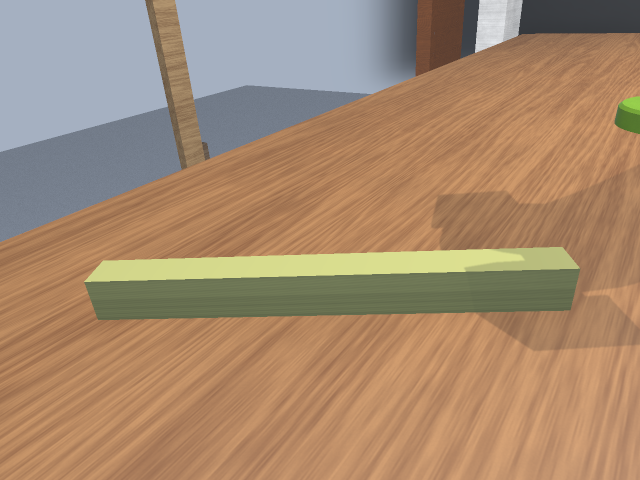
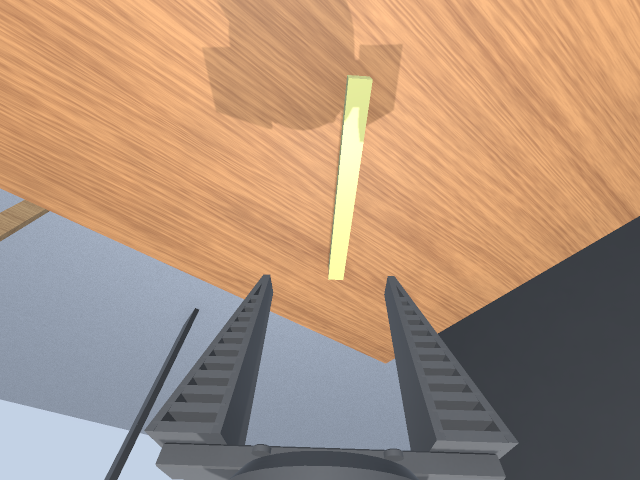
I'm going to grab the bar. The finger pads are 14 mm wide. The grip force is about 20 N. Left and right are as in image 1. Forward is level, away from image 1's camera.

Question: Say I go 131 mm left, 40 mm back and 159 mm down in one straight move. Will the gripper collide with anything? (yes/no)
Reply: yes
